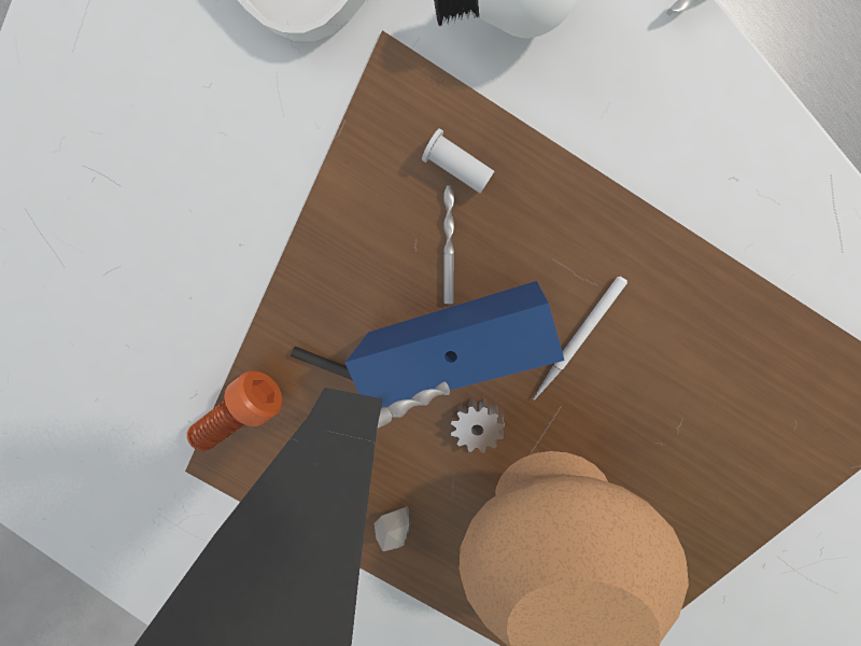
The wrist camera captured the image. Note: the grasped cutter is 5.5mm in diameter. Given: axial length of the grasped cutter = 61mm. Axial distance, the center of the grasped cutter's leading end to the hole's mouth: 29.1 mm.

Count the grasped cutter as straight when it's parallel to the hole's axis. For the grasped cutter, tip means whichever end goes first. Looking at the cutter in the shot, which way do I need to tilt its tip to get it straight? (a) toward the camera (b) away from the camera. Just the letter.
a
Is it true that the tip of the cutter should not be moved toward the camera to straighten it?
No
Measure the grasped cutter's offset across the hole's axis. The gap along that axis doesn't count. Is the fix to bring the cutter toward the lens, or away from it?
Toward the lens, 0.9 mm.
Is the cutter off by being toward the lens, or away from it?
Away from the lens, 0.9 mm.
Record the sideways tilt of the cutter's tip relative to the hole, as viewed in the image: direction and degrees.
Right, 32°
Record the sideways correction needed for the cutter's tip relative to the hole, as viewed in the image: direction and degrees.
Left, 32°
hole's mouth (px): (450, 356)
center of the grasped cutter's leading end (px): (446, 388)
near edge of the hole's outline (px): (451, 351)
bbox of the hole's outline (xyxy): [444, 351, 457, 362]
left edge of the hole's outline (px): (444, 355)
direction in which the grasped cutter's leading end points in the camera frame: [0.62, -0.14, 0.77]
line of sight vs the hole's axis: 24 deg
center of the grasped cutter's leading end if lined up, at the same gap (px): (445, 385)
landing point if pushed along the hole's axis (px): (452, 358)
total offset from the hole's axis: 1.1 mm
